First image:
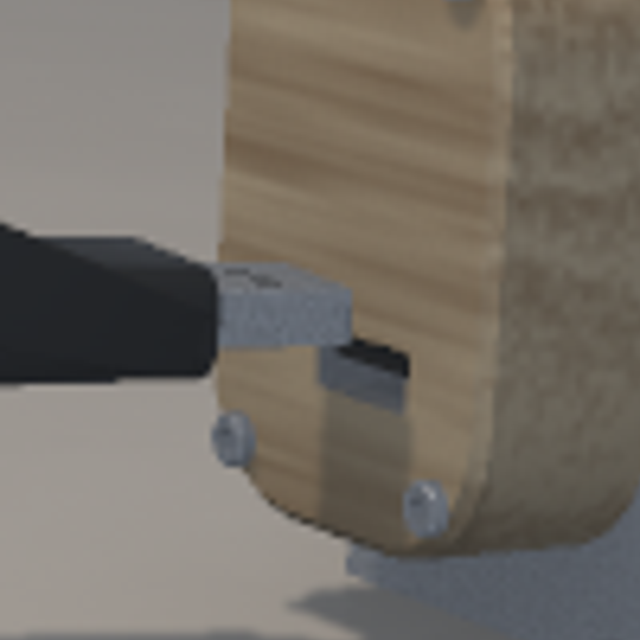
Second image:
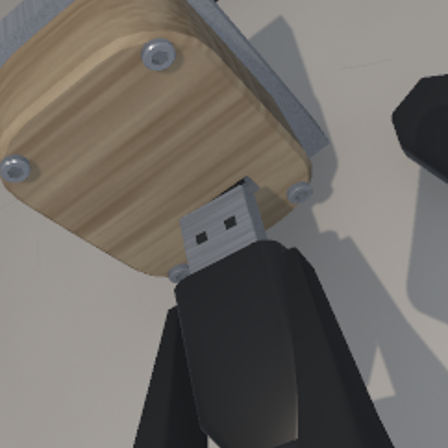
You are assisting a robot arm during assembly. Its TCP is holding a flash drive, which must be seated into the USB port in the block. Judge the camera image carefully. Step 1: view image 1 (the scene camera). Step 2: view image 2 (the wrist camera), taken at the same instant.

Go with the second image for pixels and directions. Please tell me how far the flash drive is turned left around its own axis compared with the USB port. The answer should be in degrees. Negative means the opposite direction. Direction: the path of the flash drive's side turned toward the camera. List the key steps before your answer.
Across its tip, its midline runs from (185, 223) to (248, 189)
Matched to the USB port, that would run from (185, 223) to (248, 189)
So it's rolled about 0°
Answer: 0

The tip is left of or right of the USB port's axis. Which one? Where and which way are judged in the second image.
Left

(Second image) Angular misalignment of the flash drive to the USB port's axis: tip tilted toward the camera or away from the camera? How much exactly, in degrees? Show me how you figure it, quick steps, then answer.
If it were straight, the flash drive would be seen about 51° from end-on
It's seen about 54° from end-on
Its tail end leans 54 - 51 = 3° away from the camera, so its tip points toward the camera
Answer: Toward, 3°

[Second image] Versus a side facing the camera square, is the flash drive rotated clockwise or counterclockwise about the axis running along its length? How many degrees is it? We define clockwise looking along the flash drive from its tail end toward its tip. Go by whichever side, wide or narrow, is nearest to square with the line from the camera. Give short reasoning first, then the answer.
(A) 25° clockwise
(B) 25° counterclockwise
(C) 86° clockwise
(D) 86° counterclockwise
Across its tip, its midline runs from (185, 223) to (248, 189)
Square to the camera, that would run from (179, 216) to (253, 197)
So it's rolled about 25° counterclockwise
Answer: B

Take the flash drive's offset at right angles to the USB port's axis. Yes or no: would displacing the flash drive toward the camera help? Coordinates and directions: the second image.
No

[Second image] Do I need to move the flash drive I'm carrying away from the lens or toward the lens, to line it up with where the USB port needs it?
I need to move it away from the lens.
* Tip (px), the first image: (317, 303)
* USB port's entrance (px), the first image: (361, 369)
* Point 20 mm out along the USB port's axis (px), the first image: (135, 382)
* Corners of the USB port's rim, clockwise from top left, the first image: (318, 324), (409, 353), (406, 416), (315, 385)
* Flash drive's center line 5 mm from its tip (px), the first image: (257, 304)
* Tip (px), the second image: (216, 207)
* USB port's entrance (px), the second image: (224, 202)
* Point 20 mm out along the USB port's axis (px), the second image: (265, 296)
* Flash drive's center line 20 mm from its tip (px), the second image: (243, 317)
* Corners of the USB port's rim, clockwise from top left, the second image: (187, 216), (246, 175), (261, 188), (203, 228)
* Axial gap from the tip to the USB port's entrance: 4.5 mm
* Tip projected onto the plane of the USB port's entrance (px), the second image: (208, 187)
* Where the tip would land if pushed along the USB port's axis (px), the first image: (367, 300)
